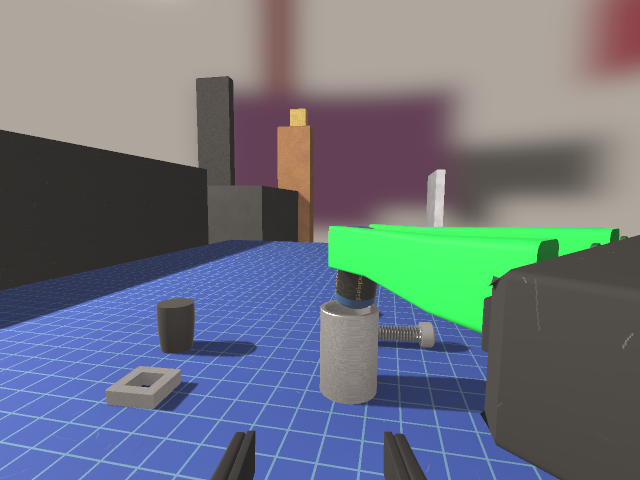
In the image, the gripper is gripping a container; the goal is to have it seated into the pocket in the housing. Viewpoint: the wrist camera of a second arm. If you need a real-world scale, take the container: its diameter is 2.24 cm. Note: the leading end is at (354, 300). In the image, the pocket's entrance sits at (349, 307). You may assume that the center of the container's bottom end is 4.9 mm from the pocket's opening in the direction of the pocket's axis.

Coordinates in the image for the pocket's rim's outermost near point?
(349, 314)
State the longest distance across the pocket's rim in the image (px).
45 px
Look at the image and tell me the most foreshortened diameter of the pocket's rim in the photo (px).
14 px
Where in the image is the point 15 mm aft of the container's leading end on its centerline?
(357, 276)
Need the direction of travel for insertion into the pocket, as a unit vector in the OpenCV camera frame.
[-0.01, 0.99, 0.11]
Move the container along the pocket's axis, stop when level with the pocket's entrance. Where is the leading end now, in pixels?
(354, 309)
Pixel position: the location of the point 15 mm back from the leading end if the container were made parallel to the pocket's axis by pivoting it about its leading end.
(355, 274)
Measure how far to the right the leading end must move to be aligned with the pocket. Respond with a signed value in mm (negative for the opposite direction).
-2.8
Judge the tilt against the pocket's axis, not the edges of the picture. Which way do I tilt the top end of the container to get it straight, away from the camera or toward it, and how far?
Away from the camera, 12 degrees
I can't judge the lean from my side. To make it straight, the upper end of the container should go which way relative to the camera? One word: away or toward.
away
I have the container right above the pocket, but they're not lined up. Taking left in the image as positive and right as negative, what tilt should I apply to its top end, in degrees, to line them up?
4°
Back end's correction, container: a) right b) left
b
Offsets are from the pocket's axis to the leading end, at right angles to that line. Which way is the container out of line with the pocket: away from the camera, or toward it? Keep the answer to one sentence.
It is out of line toward the camera.
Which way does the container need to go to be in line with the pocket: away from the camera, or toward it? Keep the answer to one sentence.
It needs to go away from the camera.
